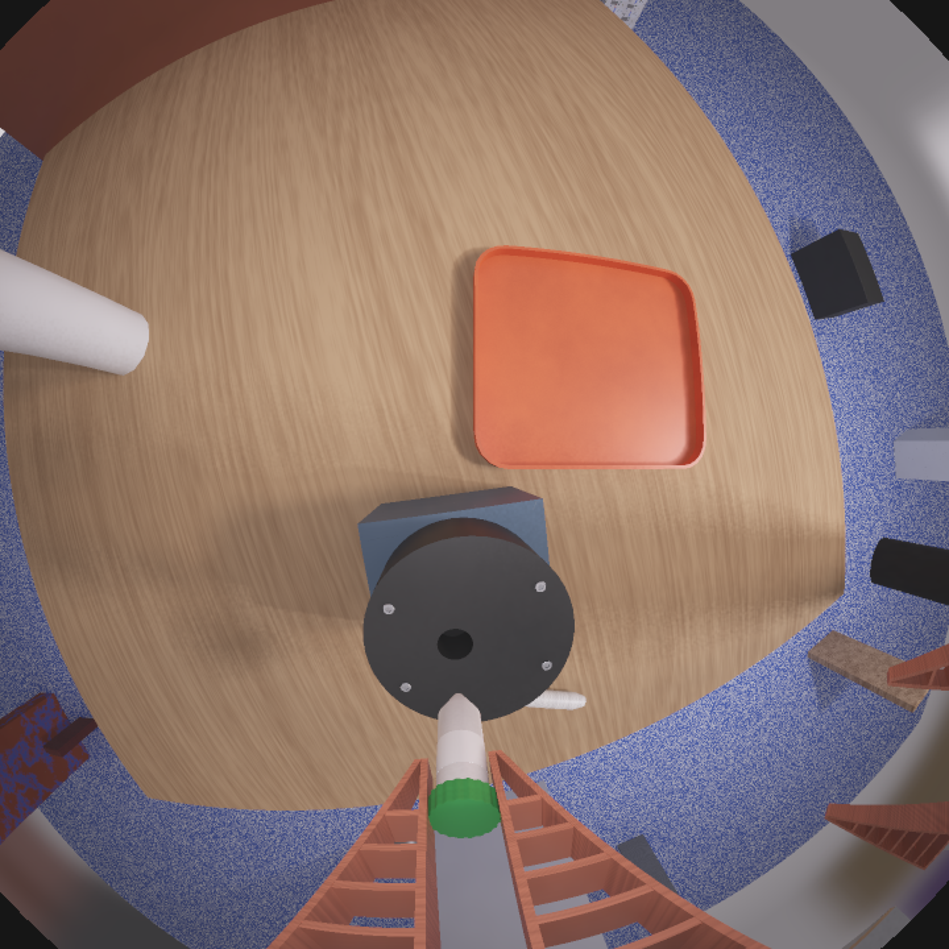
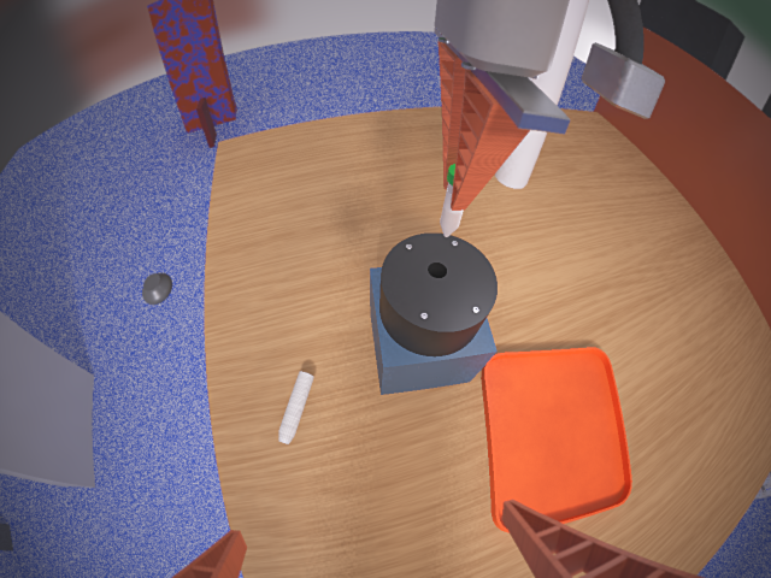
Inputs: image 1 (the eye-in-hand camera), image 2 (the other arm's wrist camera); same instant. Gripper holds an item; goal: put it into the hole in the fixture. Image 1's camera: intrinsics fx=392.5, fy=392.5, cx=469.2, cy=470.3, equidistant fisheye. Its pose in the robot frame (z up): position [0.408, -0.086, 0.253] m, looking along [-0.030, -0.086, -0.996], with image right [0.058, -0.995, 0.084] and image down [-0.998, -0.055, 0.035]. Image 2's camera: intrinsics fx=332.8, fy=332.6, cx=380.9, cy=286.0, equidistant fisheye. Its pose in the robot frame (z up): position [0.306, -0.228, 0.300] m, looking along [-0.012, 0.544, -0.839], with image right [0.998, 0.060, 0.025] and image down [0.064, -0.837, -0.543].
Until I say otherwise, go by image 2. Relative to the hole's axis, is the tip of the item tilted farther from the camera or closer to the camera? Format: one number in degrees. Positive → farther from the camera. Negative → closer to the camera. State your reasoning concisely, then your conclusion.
Tip at [446, 235]
10 mm back along its center line: [449, 223]
If it were straight, that would be at [449, 223]
The difference has a component of 0.4 px farther from the camera
At about 1.22 px/mm, that's 0.4 / 1.22 = 0.3 mm
Its tail end leans asin(0.3 / 10) = 2° that way, so its tip points closer to the camera
So: -2
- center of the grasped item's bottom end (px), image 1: [458, 696]
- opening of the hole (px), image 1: [455, 644]
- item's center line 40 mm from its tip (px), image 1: [463, 796]
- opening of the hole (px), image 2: [437, 270]
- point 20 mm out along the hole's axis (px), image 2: [442, 251]
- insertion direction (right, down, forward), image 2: [-0.02, 0.54, 0.84]
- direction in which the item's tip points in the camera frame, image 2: [-0.04, 0.57, 0.82]
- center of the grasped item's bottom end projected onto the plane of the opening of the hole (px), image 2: [437, 269]
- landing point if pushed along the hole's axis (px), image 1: [452, 644]
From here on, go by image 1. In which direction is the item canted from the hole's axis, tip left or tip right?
right
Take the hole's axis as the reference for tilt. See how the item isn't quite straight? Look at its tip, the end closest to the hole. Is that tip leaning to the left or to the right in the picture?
Right
